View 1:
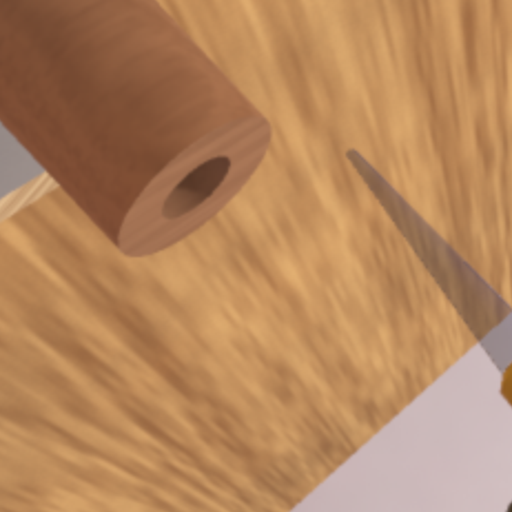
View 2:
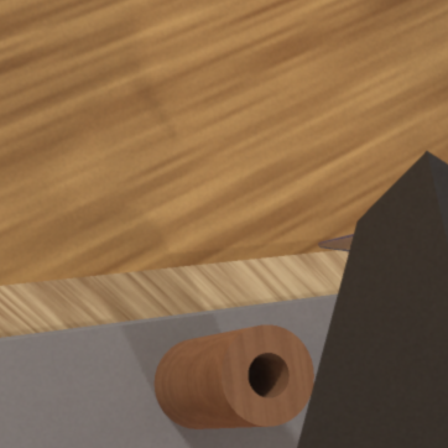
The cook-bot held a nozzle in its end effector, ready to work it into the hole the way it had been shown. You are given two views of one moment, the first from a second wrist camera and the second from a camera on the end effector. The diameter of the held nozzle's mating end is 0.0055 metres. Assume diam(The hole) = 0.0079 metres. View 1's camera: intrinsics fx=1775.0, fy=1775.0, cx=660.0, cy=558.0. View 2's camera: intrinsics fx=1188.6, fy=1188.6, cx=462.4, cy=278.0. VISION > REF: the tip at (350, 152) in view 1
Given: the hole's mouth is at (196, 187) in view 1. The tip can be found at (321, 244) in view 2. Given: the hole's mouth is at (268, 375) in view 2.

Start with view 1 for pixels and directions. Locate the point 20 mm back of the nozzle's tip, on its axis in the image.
(470, 295)
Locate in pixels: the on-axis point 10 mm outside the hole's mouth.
(271, 268)
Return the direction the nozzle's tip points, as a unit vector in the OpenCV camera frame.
[-0.63, -0.76, 0.16]
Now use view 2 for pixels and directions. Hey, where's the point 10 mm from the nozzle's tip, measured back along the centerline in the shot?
(344, 243)
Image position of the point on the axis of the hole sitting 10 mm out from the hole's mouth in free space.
(295, 372)
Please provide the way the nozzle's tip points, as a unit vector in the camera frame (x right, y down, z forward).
[-0.50, 0.00, 0.86]
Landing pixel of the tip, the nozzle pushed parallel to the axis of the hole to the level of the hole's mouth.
(320, 245)
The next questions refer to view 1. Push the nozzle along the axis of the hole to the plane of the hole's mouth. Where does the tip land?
(348, 150)
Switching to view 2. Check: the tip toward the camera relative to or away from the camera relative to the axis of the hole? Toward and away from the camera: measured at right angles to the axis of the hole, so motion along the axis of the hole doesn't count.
Away
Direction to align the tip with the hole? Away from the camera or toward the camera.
Toward
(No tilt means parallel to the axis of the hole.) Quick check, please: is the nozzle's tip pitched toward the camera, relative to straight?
No
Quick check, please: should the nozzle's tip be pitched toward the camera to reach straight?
Yes
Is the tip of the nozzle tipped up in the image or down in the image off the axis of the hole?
Up
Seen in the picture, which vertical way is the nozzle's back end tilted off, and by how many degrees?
Down, 5.9°
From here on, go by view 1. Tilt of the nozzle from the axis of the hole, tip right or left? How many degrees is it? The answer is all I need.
Right, 3.1°
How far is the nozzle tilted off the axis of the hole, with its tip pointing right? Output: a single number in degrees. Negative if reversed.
3.1
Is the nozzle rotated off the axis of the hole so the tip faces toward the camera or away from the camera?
Away
